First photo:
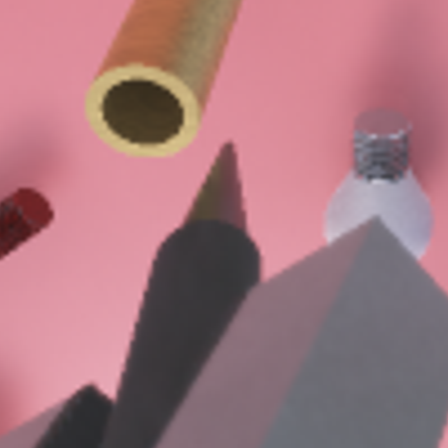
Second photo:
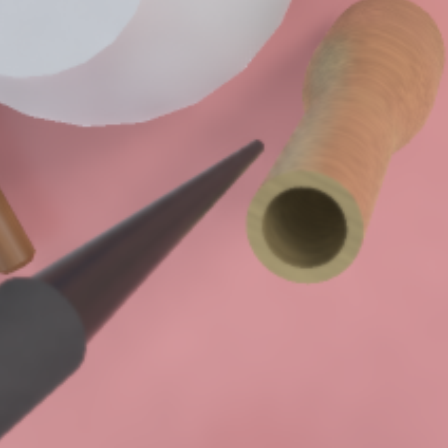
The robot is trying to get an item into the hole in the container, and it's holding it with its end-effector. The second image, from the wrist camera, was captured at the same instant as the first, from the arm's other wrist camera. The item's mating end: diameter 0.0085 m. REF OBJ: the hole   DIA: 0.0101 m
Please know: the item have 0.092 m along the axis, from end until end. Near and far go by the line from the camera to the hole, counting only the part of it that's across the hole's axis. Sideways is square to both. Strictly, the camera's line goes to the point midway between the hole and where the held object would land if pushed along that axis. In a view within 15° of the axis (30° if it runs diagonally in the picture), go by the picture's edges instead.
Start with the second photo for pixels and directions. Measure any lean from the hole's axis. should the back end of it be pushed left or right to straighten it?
right
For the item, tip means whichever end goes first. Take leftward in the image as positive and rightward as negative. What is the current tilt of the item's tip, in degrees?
-11°
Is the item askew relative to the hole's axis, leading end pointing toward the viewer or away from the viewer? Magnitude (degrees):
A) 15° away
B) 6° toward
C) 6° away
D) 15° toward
D
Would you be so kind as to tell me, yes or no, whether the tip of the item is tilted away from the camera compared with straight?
No
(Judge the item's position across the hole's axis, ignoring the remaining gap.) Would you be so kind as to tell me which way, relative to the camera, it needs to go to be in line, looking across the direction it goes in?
Away from the camera
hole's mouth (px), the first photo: [143, 112]
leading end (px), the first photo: [228, 147]
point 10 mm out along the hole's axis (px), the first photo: [125, 155]
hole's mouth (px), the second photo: [304, 227]
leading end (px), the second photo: [258, 146]
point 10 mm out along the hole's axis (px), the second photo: [291, 255]
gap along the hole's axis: 1.4 mm
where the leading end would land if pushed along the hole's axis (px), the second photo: [260, 143]
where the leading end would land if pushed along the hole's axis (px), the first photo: [230, 141]
